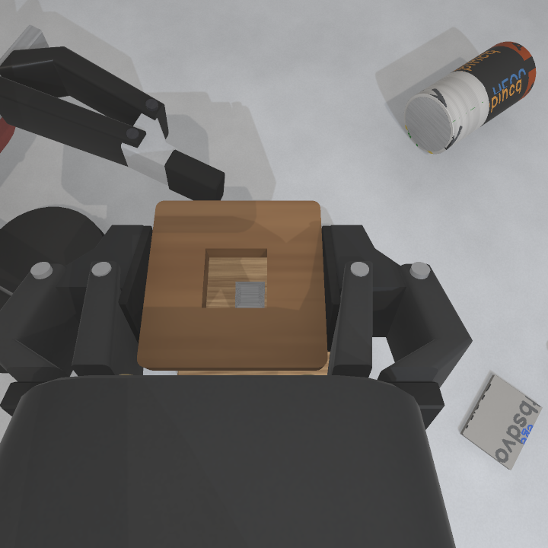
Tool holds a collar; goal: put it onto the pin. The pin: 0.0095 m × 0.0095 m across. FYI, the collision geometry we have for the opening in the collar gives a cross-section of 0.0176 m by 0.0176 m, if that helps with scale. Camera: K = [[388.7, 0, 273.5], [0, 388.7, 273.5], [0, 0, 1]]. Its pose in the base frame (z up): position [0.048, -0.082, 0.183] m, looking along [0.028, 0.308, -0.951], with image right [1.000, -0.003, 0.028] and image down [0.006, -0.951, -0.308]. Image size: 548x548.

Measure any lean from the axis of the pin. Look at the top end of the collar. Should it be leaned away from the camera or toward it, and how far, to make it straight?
Toward the camera, 3 degrees

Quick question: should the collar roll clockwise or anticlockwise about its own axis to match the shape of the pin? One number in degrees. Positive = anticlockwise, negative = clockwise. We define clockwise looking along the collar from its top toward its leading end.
0

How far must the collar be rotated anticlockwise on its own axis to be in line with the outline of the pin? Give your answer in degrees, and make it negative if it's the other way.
0

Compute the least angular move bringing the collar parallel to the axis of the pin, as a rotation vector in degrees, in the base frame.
[3, 2, 0]

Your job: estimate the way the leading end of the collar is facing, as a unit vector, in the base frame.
[0.03, -0.05, -1.00]

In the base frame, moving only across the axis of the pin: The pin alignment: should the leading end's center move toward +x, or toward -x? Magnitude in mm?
+x, 3.3 mm

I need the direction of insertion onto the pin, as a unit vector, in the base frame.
[0.00, 0.00, -1.00]

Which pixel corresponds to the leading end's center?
[237, 285]

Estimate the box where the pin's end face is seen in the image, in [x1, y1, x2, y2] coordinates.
[240, 285, 258, 302]

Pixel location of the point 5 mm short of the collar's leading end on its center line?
[235, 279]

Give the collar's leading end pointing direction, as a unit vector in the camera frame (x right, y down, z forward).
[0.00, 0.36, 0.93]

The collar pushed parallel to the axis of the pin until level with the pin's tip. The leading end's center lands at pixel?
[239, 294]
